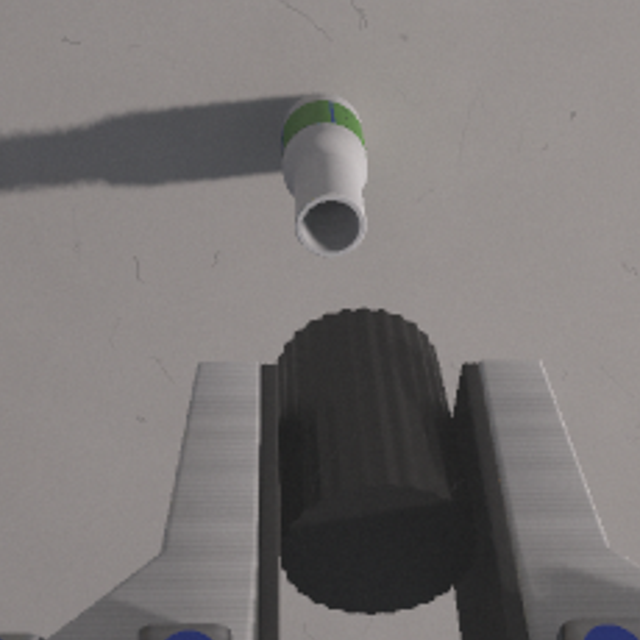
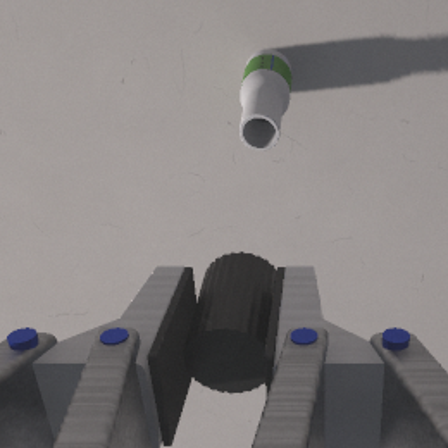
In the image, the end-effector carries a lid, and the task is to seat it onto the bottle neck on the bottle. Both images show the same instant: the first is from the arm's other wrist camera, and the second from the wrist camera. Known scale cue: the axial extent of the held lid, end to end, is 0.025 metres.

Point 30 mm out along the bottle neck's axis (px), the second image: [249, 195]
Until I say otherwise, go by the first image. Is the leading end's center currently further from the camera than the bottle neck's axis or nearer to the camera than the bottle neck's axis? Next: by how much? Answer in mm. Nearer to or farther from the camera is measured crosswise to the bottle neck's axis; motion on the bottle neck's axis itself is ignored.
Nearer, 9 mm
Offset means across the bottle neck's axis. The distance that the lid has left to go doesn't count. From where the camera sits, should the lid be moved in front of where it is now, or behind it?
behind
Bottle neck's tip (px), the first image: [330, 226]
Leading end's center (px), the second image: [243, 284]
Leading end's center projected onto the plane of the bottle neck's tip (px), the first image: [334, 173]
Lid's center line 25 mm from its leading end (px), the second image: [228, 362]
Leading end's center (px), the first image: [357, 373]
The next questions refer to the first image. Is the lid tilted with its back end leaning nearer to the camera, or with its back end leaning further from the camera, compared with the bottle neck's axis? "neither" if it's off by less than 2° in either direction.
Further
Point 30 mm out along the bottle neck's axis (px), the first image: [341, 331]
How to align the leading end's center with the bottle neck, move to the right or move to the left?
Left
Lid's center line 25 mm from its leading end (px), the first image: [379, 552]
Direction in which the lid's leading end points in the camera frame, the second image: [0.01, -0.64, 0.77]
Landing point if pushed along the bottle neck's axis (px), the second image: [260, 162]
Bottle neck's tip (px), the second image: [259, 133]
